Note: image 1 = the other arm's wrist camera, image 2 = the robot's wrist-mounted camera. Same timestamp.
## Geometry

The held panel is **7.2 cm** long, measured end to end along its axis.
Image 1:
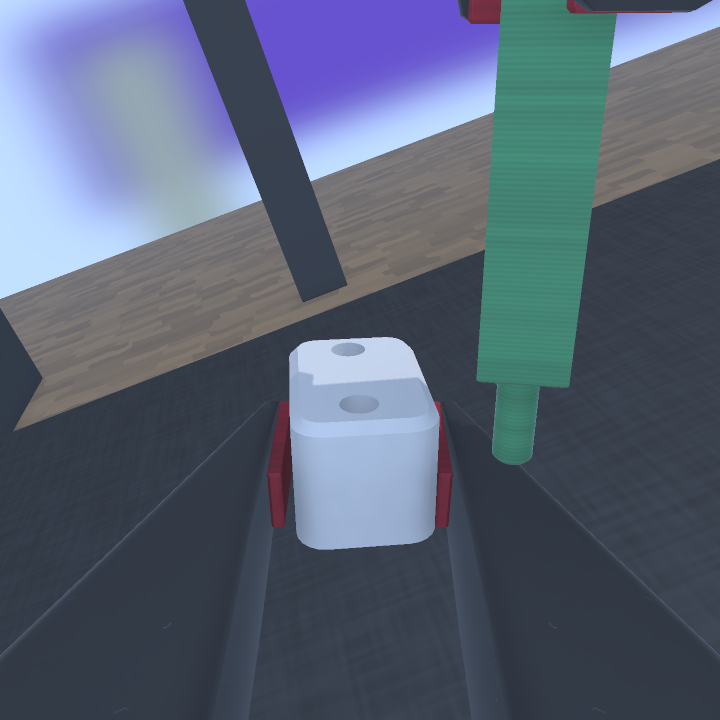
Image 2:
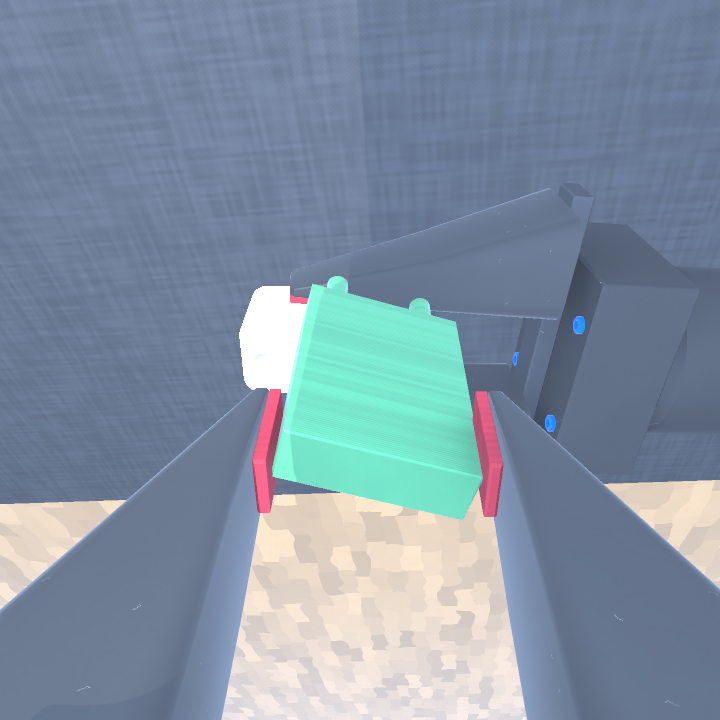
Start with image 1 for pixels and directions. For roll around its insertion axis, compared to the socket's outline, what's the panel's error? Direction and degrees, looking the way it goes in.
Clockwise 15.9°
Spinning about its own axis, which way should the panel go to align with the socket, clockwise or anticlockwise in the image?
It should go anticlockwise.
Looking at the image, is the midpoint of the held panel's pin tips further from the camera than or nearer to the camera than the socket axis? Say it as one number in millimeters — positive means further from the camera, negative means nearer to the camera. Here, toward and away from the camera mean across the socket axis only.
-16.1
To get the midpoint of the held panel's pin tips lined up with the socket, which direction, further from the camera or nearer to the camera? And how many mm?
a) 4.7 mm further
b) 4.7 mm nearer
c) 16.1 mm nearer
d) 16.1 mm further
d
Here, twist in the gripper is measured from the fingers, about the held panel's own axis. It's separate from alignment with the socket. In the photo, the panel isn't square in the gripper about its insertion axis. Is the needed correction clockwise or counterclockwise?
Counterclockwise
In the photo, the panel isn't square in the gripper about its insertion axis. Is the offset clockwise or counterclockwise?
Clockwise
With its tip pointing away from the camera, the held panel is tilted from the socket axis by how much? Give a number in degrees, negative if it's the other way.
0.0
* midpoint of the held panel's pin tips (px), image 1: (510, 417)
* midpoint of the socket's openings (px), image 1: (353, 374)
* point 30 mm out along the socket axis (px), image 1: (350, 206)
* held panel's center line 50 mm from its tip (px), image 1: (542, 63)
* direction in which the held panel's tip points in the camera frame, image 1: [0.01, 0.91, 0.42]
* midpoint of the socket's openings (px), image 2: (304, 363)
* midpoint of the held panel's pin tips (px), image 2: (378, 295)
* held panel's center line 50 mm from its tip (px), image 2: (377, 404)
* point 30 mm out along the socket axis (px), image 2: (292, 427)
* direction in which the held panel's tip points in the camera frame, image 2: [0.03, -0.52, 0.85]
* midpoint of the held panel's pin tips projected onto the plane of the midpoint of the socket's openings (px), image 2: (378, 293)
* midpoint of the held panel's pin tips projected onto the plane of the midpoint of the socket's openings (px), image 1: (509, 425)
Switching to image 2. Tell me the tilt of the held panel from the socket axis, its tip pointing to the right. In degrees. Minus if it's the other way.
0.0
